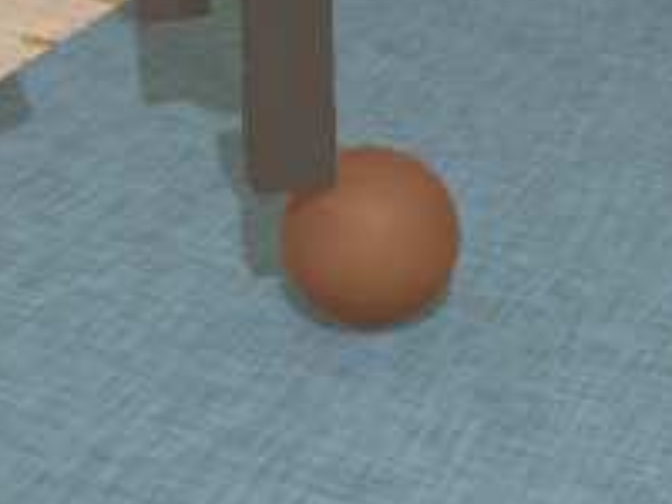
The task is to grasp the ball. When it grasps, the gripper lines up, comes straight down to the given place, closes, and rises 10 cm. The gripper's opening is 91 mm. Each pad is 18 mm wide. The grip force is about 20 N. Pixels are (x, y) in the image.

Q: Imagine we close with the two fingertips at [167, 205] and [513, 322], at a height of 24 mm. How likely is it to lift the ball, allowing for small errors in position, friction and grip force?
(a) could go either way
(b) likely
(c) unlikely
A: a
